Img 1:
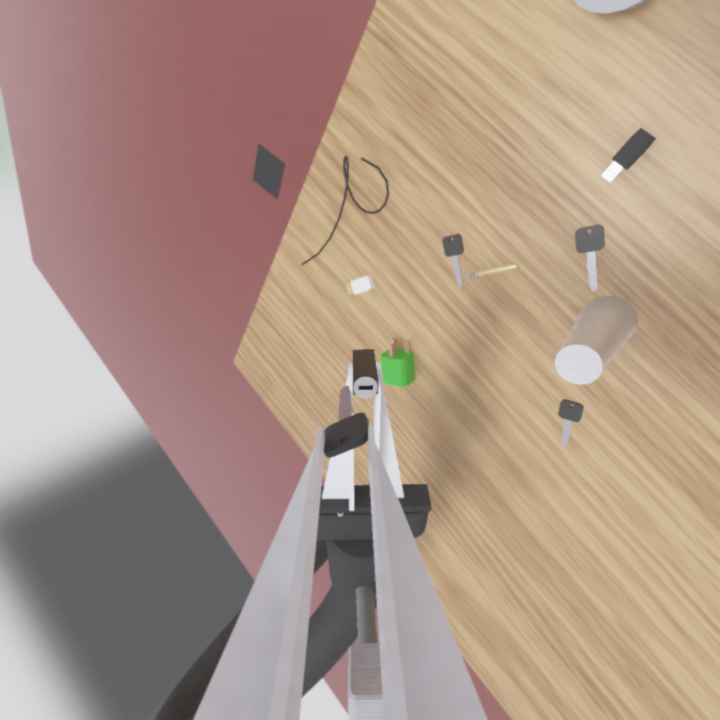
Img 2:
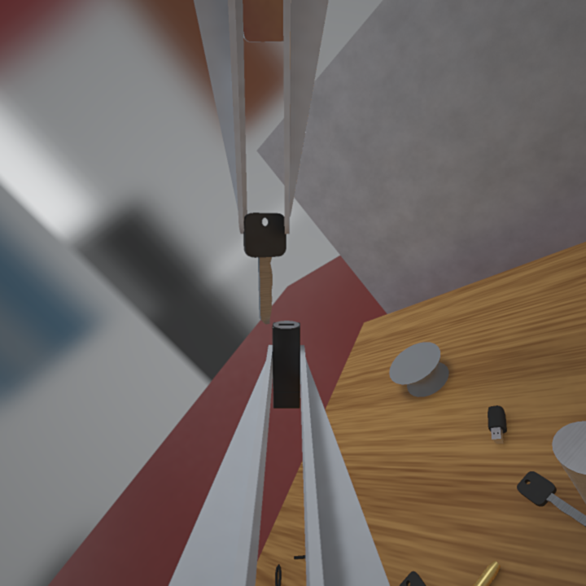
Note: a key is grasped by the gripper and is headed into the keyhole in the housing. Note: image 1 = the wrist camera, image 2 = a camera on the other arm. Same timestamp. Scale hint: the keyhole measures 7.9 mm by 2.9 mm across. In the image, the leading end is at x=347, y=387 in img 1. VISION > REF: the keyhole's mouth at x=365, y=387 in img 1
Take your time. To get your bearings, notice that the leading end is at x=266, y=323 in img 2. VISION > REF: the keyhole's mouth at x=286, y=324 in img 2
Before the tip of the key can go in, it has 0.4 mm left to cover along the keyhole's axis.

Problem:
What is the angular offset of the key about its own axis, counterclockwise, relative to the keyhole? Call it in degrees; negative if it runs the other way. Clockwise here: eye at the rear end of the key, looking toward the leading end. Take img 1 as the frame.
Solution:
+25
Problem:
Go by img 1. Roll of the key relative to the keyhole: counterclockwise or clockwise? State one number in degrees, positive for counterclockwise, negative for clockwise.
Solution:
+25
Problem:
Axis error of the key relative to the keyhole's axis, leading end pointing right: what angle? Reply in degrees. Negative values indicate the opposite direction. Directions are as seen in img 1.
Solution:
0
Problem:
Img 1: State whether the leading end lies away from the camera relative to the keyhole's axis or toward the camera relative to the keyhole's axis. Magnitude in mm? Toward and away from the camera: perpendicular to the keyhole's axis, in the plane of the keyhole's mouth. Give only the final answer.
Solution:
Toward, 1 mm
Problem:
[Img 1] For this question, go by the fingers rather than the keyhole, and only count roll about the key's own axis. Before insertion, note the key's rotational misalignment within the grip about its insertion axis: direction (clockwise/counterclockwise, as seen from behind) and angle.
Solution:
Counterclockwise, 25°
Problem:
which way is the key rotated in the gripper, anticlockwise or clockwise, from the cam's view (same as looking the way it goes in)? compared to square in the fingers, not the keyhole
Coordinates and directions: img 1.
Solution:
anticlockwise
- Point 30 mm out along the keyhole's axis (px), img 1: x=367, y=417
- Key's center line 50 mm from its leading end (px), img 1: x=345, y=441
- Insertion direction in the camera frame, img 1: [-0.02, -0.40, 0.92]
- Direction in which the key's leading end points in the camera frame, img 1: [-0.02, -0.40, 0.92]
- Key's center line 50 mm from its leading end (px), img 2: x=265, y=223
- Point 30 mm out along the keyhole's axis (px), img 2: x=286, y=265
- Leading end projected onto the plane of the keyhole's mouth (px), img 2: x=266, y=324
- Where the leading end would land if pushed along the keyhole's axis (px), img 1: x=347, y=386
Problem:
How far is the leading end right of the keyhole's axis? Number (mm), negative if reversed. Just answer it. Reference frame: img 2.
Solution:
-10
